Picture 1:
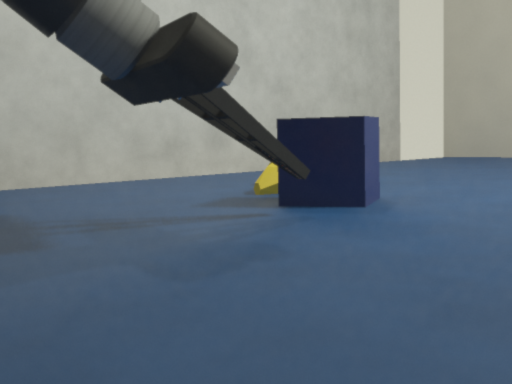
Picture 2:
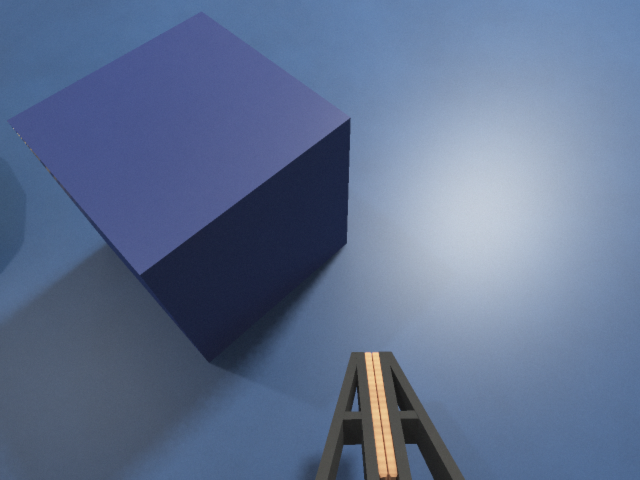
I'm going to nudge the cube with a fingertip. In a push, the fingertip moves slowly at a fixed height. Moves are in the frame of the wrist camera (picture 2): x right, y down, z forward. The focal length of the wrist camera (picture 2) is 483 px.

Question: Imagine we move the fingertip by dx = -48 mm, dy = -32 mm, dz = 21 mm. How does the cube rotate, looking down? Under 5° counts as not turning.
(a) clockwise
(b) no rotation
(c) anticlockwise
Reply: a
